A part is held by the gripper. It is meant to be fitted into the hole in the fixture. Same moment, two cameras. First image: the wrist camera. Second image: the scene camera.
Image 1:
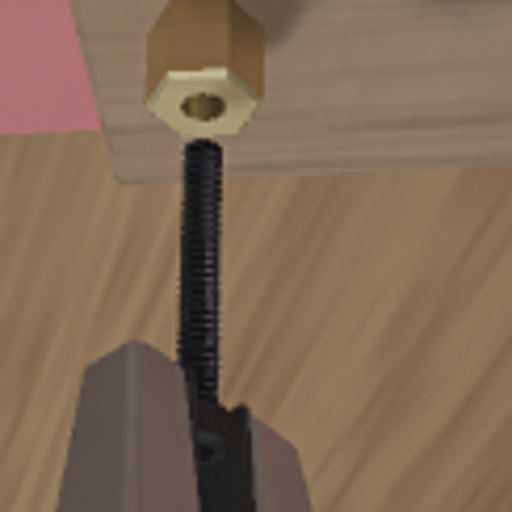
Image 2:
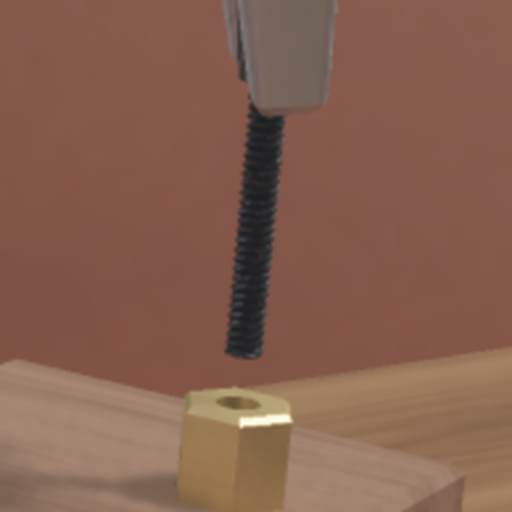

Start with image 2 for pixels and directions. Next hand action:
It's lined up and straight, so slide it straight in.
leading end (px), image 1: (202, 149)
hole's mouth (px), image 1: (203, 107)
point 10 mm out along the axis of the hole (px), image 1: (201, 217)
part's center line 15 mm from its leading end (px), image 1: (198, 325)
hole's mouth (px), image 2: (238, 403)
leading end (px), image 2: (243, 354)
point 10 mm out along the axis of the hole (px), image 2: (250, 276)
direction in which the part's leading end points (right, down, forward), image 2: [-0.07, 0.96, 0.27]
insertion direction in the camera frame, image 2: [-0.07, 0.96, 0.27]
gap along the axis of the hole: 3.9 mm
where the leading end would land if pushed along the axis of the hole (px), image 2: (238, 403)
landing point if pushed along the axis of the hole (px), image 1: (203, 107)
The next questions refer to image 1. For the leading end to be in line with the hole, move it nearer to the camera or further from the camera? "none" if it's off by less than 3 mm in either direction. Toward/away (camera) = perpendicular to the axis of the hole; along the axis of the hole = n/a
none
